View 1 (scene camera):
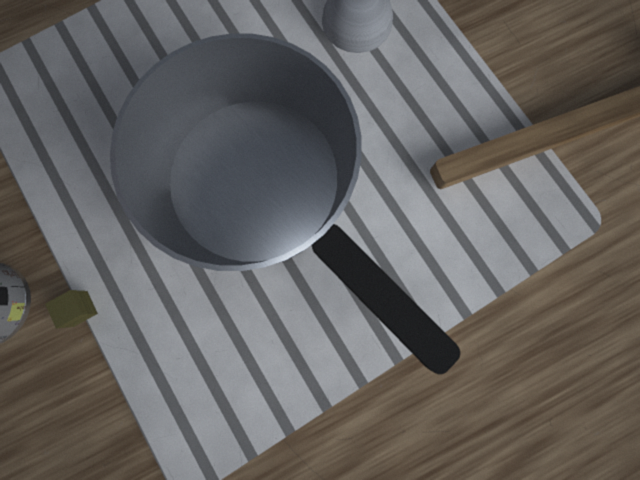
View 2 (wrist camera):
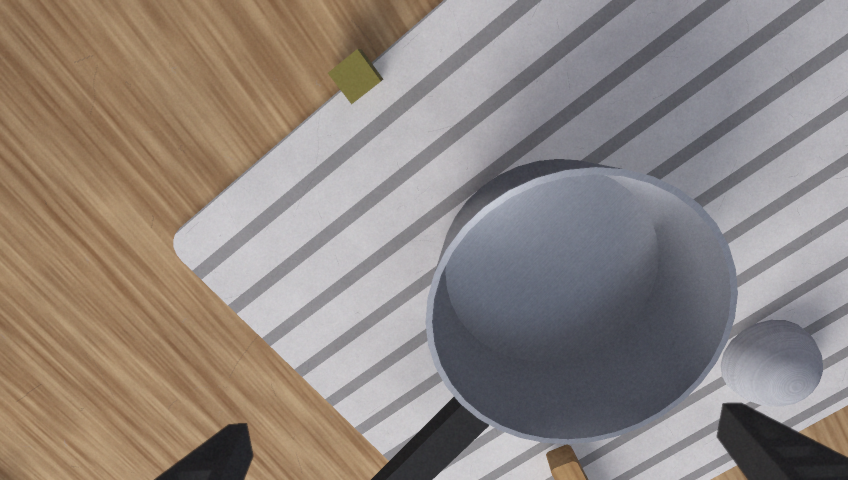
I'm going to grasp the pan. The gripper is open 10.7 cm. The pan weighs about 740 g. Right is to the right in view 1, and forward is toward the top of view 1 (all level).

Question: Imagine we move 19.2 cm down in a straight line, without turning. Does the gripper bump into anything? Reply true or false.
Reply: false
